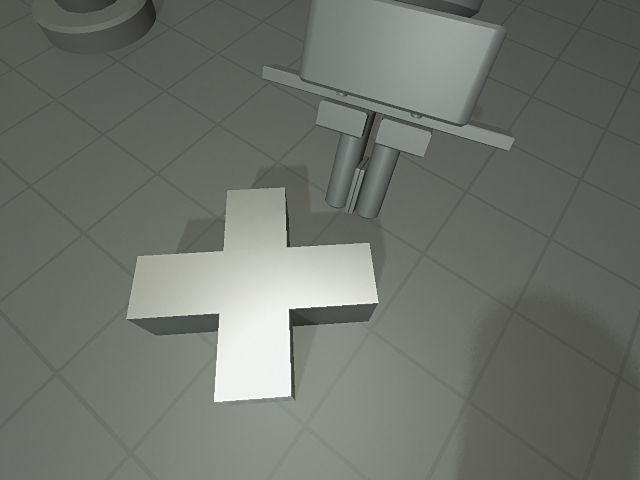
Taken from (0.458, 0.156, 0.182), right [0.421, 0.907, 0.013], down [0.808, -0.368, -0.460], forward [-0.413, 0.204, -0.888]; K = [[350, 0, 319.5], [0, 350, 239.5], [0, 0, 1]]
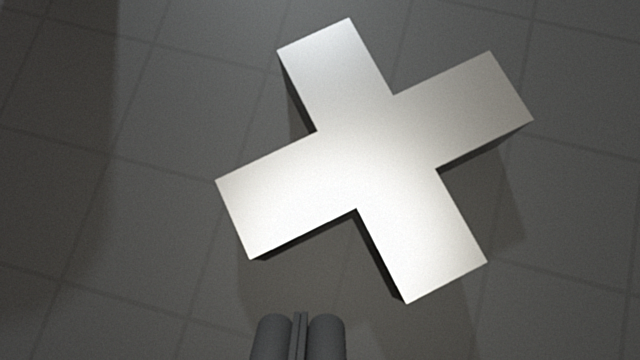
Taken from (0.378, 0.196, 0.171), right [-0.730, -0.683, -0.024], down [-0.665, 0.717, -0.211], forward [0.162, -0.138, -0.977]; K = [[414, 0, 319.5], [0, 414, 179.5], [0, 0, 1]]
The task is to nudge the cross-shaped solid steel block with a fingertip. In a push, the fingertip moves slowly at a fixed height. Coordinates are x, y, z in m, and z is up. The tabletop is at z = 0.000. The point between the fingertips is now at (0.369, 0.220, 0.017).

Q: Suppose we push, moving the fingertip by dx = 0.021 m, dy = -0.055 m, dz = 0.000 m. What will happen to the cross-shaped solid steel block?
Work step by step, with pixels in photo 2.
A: The push goes from (301, 338) to (362, 186).
In photo 2, it goes mostly up.
The center of mass is at (371, 161).
The push's line passes through the center of mass.
Pushing up, through the center of mass, slides it with almost no turn.
Answer: It slides along with almost no turn.

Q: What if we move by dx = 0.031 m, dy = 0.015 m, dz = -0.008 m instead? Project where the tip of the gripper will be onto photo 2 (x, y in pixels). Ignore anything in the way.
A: (216, 304)
